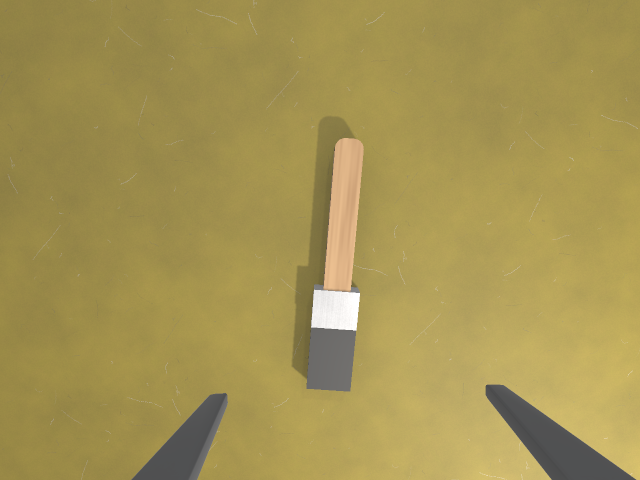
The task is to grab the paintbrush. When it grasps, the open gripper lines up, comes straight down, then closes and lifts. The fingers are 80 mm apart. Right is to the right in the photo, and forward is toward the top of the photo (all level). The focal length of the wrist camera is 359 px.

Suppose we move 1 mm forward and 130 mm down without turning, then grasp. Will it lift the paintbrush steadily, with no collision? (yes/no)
yes

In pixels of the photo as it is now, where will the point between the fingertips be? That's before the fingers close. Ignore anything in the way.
[335, 281]

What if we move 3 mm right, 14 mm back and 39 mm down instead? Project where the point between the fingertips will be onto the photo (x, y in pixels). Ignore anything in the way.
[353, 373]

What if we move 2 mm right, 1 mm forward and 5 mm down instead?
[361, 381]

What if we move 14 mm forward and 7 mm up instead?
[359, 361]

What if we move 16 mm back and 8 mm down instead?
[353, 425]
